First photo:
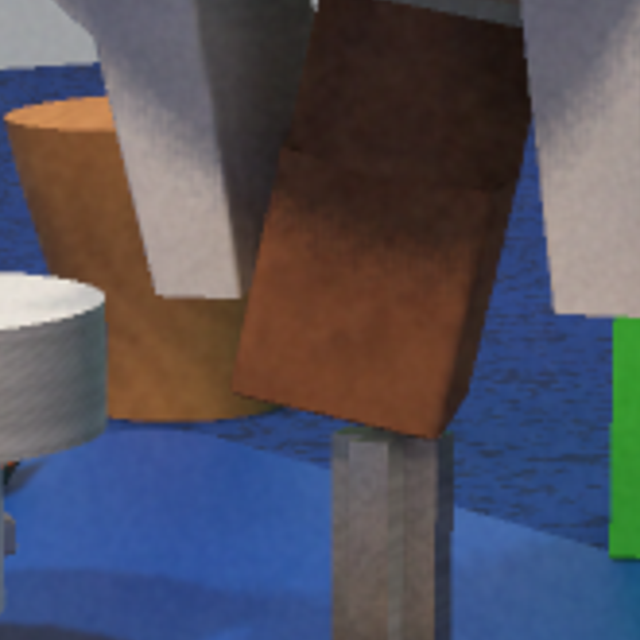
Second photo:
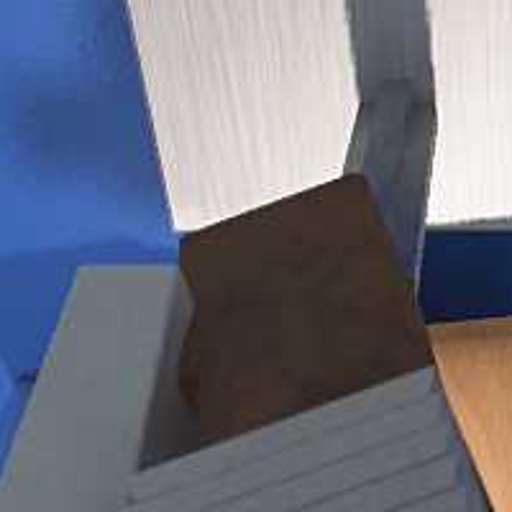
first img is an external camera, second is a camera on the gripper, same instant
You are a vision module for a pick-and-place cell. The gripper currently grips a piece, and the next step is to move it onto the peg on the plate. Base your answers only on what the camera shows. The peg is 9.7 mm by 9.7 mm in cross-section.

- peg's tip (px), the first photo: (392, 432)
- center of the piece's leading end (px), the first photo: (349, 394)
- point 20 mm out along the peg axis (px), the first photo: (393, 201)
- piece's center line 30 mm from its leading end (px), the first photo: (425, 57)
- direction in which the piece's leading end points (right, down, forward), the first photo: [-0.14, 0.91, 0.38]
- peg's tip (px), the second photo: (366, 291)
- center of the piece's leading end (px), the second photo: (305, 279)
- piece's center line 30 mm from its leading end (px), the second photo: (337, 490)
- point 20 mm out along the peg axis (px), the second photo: (342, 422)
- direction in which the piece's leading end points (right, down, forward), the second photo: [-0.20, -0.59, 0.78]
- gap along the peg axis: 2.5 mm
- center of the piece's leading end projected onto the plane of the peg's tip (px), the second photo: (309, 265)
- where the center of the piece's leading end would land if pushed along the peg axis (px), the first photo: (349, 422)
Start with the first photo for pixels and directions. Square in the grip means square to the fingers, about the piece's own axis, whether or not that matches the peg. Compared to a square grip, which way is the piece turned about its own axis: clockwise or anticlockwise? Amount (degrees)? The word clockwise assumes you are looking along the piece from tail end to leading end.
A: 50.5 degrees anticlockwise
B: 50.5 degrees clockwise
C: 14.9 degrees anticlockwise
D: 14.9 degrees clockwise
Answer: C
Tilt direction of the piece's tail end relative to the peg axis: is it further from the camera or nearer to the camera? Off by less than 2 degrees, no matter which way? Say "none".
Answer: nearer
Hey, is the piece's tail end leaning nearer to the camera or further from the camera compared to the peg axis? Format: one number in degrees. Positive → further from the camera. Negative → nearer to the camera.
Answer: -5.0
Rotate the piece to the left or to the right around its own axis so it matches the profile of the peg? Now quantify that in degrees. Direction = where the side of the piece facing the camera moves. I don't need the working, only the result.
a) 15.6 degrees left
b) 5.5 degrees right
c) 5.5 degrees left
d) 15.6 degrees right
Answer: a
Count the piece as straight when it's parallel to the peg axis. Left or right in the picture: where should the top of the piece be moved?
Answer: Left
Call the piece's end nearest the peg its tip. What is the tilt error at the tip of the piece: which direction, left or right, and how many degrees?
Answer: Left, 12.1°
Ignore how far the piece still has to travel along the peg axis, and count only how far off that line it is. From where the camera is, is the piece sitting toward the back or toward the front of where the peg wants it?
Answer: back
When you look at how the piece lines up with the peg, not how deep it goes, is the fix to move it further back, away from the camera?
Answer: No
